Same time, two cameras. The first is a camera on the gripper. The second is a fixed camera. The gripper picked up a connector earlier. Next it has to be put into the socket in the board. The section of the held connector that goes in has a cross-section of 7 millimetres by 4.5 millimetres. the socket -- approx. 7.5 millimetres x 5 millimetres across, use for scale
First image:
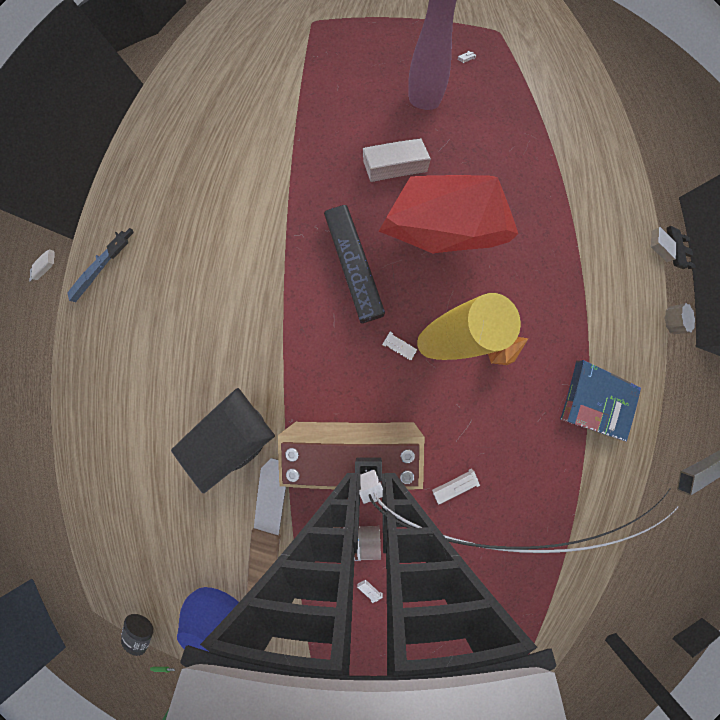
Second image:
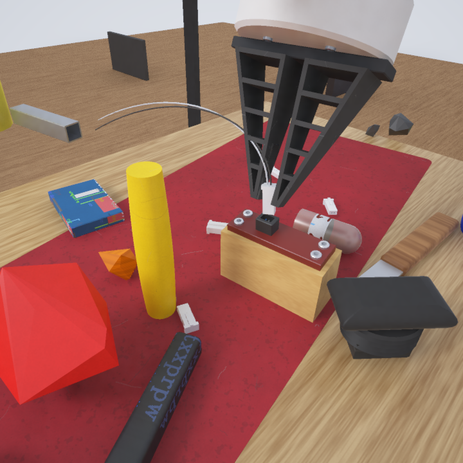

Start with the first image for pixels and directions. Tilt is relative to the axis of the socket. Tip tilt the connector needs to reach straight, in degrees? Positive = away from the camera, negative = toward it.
+5°

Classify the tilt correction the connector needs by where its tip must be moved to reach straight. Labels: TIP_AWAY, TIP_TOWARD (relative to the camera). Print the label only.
TIP_AWAY

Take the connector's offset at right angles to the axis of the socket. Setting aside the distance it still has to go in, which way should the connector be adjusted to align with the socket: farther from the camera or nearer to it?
Nearer

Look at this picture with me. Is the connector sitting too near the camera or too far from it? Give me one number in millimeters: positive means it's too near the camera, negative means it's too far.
-1.5 mm

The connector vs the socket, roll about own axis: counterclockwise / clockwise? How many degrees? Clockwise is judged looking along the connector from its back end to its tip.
22° counterclockwise

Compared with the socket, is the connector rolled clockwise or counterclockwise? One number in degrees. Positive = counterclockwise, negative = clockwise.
22

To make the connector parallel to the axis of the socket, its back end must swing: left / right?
Left

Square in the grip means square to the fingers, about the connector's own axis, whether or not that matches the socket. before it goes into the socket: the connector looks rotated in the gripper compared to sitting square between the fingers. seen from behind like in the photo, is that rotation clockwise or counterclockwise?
counterclockwise

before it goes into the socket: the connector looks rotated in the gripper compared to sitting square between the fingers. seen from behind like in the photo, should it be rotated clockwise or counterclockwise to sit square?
clockwise
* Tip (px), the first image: (368, 476)
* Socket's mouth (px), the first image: (368, 471)
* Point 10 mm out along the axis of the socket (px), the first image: (368, 478)
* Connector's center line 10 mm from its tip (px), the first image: (370, 485)
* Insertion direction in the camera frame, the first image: [0.04, 0.09, 0.99]
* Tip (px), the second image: (269, 212)
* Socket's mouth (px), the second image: (267, 217)
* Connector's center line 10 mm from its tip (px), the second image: (269, 197)
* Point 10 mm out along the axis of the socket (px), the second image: (268, 204)
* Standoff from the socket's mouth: 2.9 mm
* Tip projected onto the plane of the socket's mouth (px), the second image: (268, 216)
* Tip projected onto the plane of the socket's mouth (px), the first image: (368, 475)

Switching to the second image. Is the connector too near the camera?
No

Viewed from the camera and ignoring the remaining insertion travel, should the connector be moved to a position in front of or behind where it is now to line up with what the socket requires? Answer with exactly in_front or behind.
in_front
